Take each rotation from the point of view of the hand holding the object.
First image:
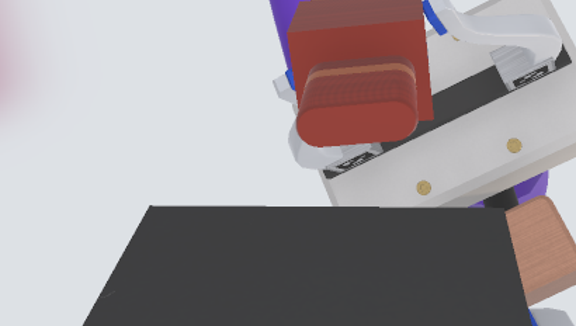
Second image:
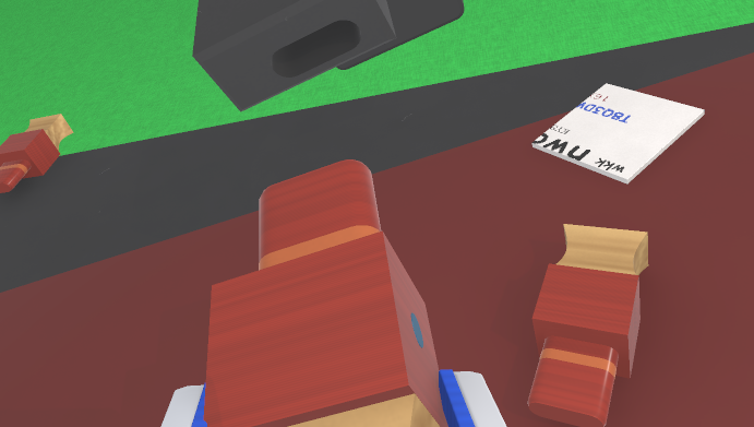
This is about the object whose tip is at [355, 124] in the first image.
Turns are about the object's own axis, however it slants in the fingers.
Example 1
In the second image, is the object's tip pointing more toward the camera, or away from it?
Away
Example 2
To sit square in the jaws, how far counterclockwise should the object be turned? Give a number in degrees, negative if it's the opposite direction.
-21.6
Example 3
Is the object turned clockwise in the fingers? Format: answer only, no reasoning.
No
